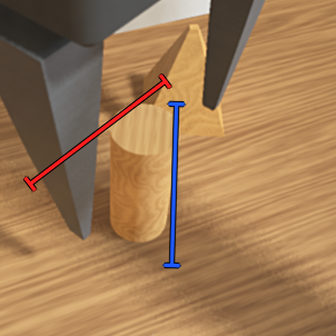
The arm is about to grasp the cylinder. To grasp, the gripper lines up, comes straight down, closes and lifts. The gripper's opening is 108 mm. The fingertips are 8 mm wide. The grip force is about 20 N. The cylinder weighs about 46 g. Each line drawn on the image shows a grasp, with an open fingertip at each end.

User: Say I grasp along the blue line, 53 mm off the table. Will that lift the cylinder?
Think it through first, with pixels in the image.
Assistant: Open fingertips: (171, 265) and (176, 104)
Way in: clear.
The fingers overlap it by 28 mm from their tips.
They meet a corner or a slope.
That's too steep for friction to hold.
Answer: No
